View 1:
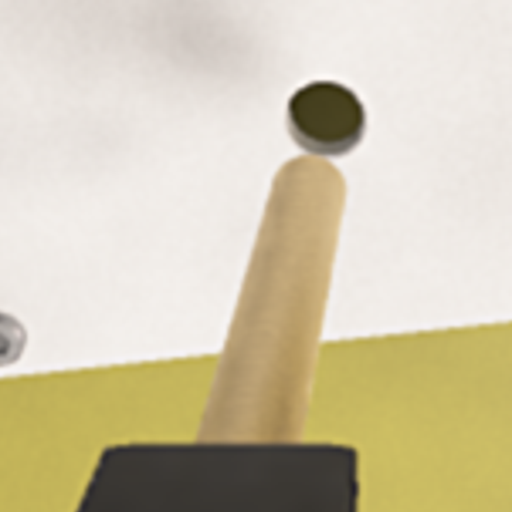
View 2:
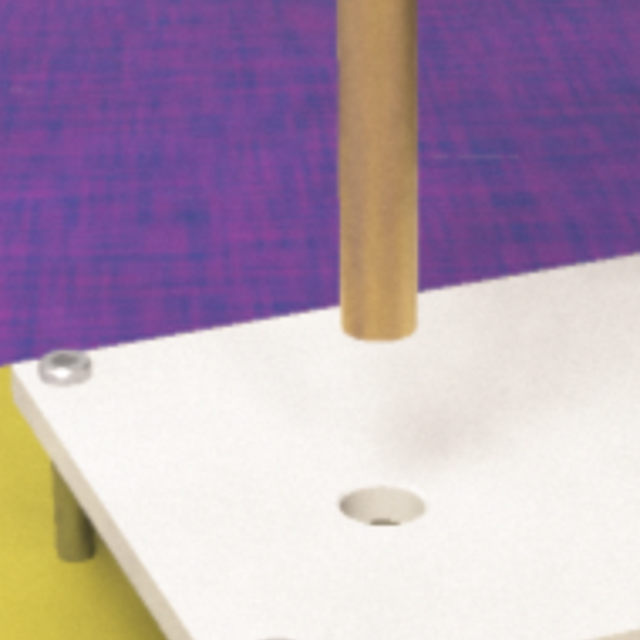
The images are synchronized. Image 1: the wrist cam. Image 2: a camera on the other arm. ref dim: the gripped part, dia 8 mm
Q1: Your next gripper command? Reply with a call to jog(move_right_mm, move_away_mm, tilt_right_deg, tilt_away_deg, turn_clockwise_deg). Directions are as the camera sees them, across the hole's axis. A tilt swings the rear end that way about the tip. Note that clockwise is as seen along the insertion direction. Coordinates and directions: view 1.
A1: jog(-0.2, -0.3, 0, 0, 0)
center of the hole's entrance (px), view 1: [324, 119]
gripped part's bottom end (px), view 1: [309, 190]
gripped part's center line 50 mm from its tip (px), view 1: [252, 428]
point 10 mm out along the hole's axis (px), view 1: [317, 149]
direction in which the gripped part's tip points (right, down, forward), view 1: [0.07, -0.37, 0.93]
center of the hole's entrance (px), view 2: [383, 502]
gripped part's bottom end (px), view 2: [378, 326]
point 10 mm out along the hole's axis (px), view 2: [382, 420]
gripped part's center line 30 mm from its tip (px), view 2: [377, 55]
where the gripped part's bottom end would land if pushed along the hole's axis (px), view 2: [380, 503]
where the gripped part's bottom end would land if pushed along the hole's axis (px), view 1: [325, 122]
